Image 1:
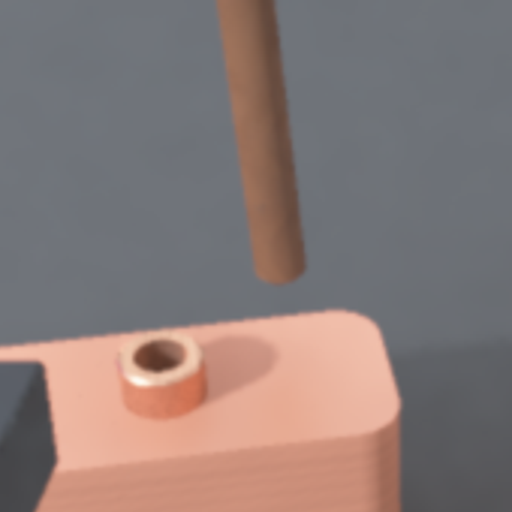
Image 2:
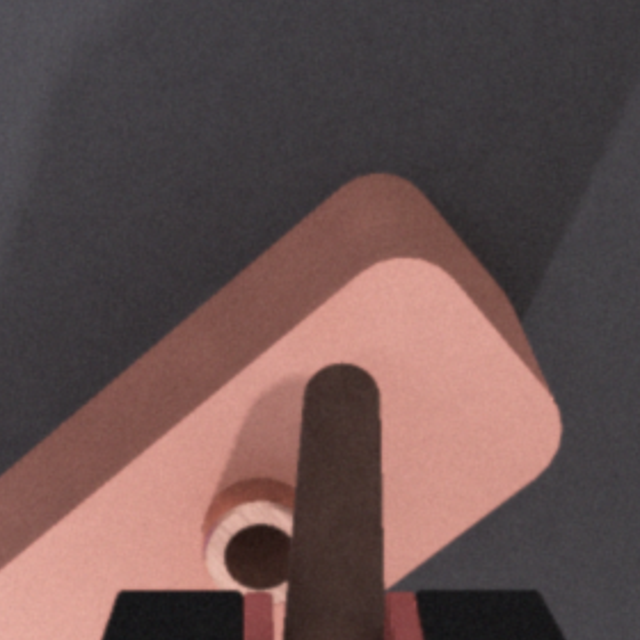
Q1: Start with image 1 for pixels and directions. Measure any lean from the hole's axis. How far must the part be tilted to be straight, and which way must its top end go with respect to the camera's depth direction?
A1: 2.5 degrees, top end toward the camera
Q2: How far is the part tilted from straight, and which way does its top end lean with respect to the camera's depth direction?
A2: 2.5 degrees, top end away from the camera
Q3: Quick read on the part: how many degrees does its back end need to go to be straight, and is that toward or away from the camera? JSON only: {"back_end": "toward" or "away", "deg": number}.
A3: {"back_end": "toward", "deg": 2.5}
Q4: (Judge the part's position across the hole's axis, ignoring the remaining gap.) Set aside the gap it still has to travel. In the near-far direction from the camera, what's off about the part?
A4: It's too far from the camera.
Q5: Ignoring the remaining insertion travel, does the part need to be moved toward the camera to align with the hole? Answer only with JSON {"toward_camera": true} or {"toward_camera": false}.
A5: {"toward_camera": true}
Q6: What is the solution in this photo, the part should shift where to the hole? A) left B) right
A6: A
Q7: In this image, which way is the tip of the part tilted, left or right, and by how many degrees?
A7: Right, 2.9 degrees
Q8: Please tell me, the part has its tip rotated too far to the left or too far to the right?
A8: Too far to the right.
